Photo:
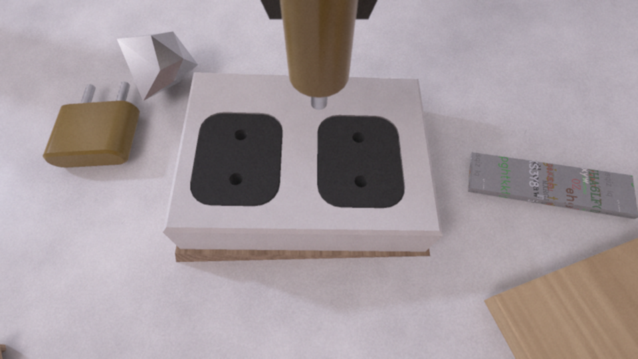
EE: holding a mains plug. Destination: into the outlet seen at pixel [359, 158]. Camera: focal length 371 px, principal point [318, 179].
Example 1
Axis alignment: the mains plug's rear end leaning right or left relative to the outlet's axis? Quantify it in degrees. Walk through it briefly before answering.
Tip at [318, 75]
20 mm back along its center line: [318, 16]
If it were straight, that would be at [322, 13]
The difference has a component of 3.0 px left
At about 4.42 px/mm, that's 3.0 / 4.42 = 0.7 mm
Its rear end leans asin(0.7 / 20) = 2° that way, so its tip points right
Answer: left, 2°
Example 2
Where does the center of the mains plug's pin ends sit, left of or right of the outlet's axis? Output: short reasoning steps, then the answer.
Tip at [318, 75], outlet at [359, 158]
Gap along the axis ≈ 42.7 mm
Pushed straight in, it lands at [314, 154]
Its miss has a component of 45.5 px left
Scale that way ≈ 2.65 px/mm
Offset = 45.5 / 2.65 = 17.2 mm
Answer: left
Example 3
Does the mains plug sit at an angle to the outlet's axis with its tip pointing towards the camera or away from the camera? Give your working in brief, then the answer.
Tip at [318, 75]
20 mm back along its center line: [318, 16]
If it were straight, that would be at [322, 13]
The difference has a component of 3.0 px towards the camera
At about 3.11 px/mm, that's 3.0 / 3.11 = 1.0 mm
Its rear end leans asin(1.0 / 20) = 3° that way, so its tip points away from the camera
Answer: away
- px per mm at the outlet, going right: 2.7
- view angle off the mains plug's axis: 40°
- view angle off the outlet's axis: 31°
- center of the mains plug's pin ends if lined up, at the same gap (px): [381, 81]
